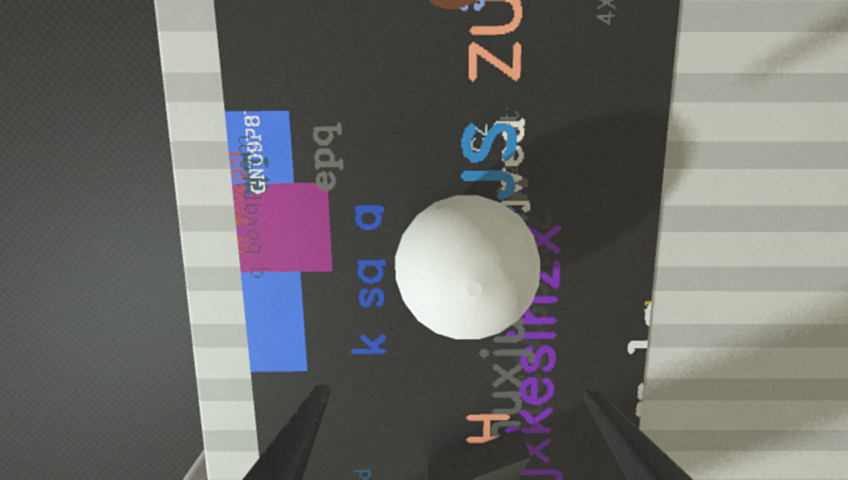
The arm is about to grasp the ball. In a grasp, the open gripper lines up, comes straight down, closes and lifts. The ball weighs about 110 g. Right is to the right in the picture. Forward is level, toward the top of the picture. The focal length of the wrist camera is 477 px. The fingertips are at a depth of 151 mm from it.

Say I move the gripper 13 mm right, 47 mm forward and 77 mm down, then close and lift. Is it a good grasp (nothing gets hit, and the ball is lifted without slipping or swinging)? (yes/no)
no

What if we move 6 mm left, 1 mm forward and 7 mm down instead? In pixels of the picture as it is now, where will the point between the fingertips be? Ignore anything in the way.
(438, 377)

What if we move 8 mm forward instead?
(457, 370)
